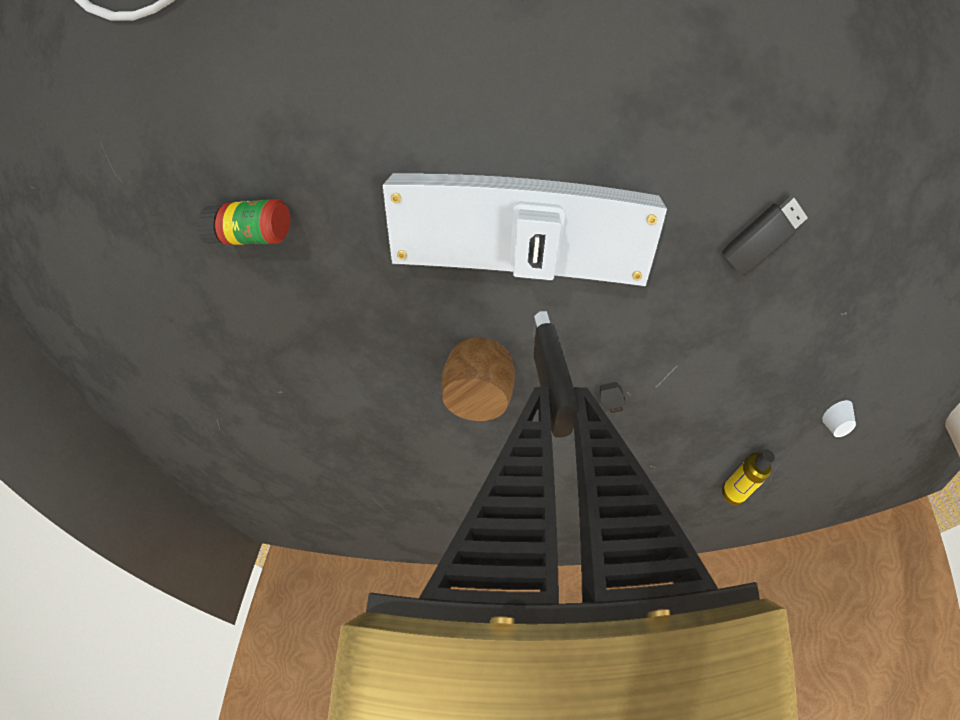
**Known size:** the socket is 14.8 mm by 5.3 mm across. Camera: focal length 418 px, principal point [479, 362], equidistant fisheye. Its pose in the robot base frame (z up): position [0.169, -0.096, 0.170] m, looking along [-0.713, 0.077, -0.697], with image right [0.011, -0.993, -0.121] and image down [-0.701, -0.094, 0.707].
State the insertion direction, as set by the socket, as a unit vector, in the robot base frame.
[0.00, 0.00, -1.00]
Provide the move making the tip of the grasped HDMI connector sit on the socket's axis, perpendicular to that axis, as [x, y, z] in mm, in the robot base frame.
[21.4, 3.5, 0.0]
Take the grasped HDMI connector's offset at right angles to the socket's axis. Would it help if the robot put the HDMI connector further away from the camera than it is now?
No
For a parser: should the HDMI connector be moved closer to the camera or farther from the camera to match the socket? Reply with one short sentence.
It should be moved closer to the camera.
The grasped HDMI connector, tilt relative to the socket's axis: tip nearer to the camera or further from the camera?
nearer
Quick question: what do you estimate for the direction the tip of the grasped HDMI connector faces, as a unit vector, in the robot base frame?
[0.04, 0.21, -0.98]
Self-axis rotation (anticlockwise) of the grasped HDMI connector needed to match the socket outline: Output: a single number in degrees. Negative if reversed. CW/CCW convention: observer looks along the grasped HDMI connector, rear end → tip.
-3
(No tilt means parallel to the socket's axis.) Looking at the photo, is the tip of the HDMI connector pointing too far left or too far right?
It's pointing too far left.
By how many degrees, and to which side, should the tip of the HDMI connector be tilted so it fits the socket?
12° to the right
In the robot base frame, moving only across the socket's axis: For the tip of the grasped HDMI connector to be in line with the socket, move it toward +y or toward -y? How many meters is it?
+y, 0.0035 m
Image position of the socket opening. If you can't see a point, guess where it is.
[536, 251]
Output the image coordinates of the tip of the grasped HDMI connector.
[539, 325]
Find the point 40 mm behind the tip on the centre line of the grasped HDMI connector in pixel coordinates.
[561, 409]
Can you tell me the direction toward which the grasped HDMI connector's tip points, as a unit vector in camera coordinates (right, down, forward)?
[-0.09, -0.73, 0.67]
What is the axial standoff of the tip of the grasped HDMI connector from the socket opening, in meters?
0.0187 m
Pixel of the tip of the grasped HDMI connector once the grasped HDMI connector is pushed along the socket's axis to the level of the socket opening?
[539, 296]
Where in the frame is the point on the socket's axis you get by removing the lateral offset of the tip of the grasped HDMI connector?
[535, 277]
